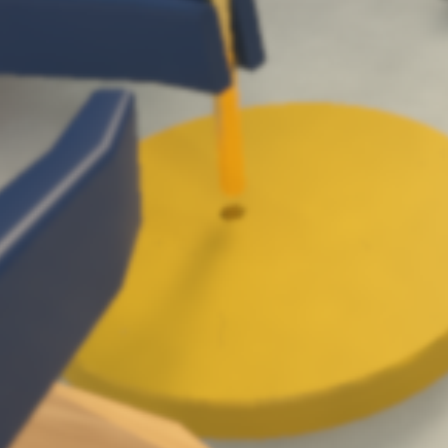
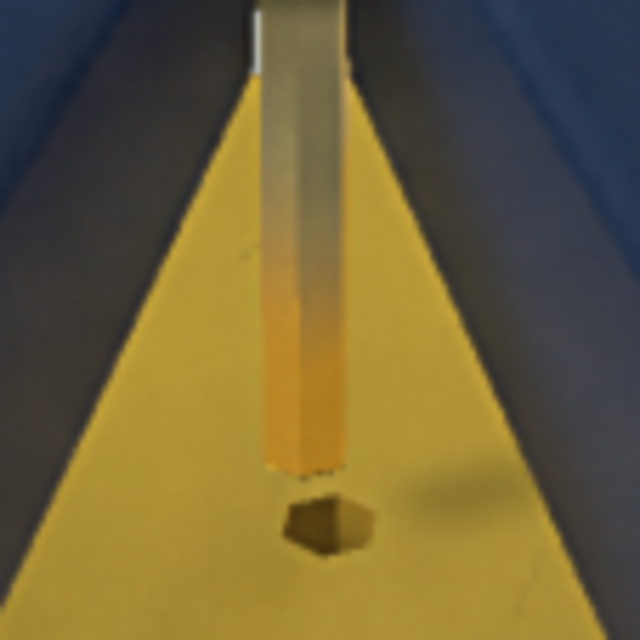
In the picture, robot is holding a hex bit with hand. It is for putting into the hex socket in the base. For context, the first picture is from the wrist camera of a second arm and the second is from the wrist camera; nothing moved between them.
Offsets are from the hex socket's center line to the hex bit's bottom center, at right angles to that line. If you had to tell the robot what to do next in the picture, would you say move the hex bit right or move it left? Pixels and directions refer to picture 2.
I'd say move it right.
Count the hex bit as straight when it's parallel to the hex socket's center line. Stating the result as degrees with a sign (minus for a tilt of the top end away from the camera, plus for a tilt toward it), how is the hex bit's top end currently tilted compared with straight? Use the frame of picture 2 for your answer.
-5°
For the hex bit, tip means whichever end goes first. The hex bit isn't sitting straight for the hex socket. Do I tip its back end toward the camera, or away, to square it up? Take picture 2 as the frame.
Toward
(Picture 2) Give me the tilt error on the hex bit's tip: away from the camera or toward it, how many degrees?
Toward the camera, 5°
